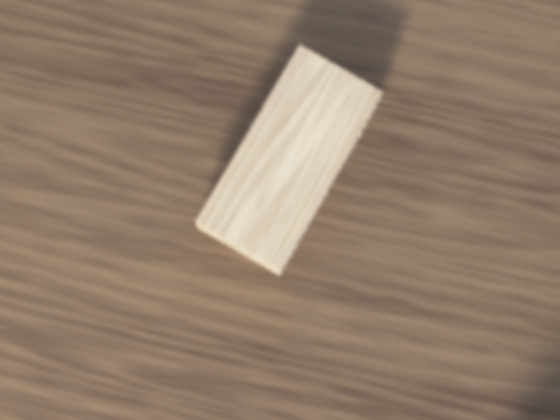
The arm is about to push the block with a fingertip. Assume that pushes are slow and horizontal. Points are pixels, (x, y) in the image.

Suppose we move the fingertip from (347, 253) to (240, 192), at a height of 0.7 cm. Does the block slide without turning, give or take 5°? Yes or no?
No
